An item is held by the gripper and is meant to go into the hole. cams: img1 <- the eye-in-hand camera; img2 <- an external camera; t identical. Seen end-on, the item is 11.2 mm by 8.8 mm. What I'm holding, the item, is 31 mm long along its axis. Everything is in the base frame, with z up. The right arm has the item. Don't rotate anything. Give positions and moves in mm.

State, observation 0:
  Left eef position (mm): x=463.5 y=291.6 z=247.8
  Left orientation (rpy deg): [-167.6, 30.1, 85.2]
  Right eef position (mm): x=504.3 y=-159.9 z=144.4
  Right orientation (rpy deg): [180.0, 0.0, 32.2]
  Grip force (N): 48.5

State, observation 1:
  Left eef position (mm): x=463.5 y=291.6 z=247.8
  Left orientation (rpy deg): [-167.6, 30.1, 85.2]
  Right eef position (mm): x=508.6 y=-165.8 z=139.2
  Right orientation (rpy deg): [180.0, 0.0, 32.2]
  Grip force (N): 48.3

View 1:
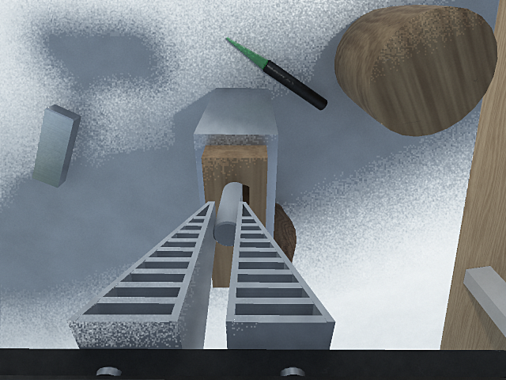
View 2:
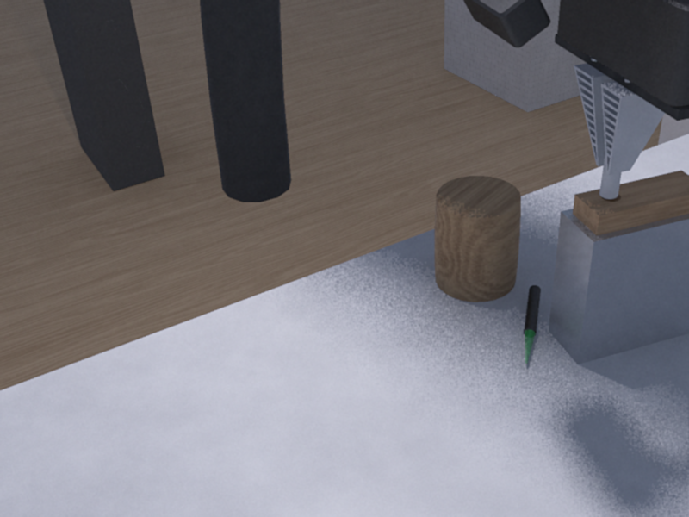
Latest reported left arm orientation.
[-167.6, 30.1, 85.2]

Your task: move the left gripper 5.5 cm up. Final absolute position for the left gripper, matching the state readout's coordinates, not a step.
x=463.5 y=291.6 z=302.8

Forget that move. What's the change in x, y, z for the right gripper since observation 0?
x=4.3 y=-5.9 z=-5.2
